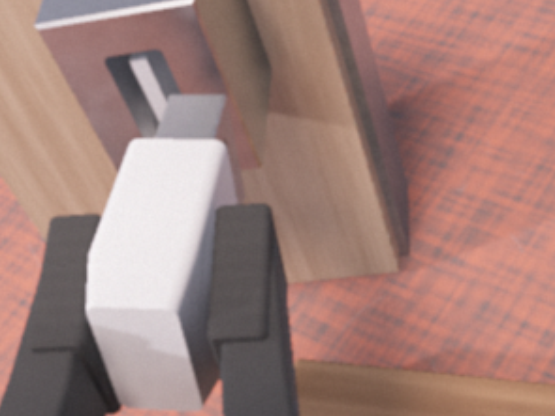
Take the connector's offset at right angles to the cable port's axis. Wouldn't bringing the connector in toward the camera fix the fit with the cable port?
No
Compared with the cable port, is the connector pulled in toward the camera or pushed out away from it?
Pulled in
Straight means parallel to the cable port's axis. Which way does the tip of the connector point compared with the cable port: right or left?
Right
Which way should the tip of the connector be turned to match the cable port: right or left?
Left
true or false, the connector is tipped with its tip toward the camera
false
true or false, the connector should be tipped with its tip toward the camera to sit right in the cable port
true
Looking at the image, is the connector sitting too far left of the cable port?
No
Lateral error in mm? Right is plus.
8 mm
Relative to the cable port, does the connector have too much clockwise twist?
Yes.
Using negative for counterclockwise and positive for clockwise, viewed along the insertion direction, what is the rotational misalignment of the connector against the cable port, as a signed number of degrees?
+8°
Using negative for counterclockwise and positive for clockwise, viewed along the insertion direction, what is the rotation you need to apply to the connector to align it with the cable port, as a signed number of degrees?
-8°
